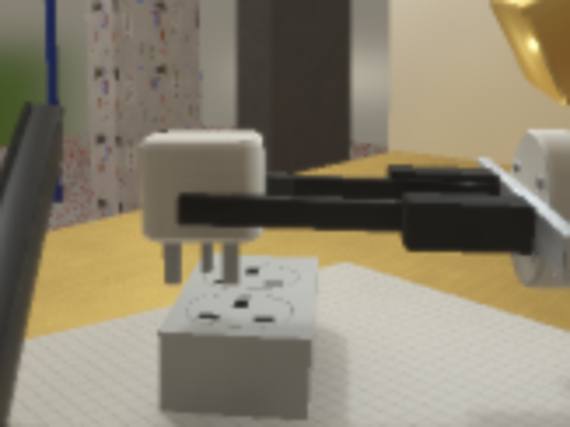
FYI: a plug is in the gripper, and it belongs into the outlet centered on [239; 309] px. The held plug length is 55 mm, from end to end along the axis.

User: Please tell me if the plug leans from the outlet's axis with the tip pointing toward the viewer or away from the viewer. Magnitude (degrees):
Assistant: toward, 0.8 degrees
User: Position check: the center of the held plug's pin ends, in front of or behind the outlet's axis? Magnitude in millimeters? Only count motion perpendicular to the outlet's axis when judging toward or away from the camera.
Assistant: Can't tell exactly from this view: probably between 12 mm in front and 6 mm behind. A closer look or another angle would help.
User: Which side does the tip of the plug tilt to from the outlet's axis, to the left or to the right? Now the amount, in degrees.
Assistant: right, 1.0 degrees
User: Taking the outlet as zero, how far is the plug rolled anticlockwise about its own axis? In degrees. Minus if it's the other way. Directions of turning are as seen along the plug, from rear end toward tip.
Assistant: 2.3
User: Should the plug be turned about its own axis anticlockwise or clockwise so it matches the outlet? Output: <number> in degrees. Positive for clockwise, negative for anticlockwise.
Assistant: 2.3
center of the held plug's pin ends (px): (205, 276)
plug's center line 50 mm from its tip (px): (202, 148)
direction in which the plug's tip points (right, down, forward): [0.03, 0.97, 0.22]
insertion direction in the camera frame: [0.02, 0.97, 0.24]
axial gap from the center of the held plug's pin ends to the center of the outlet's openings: 17 mm
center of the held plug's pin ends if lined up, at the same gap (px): (239, 269)
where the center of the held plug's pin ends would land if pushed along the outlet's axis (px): (205, 317)
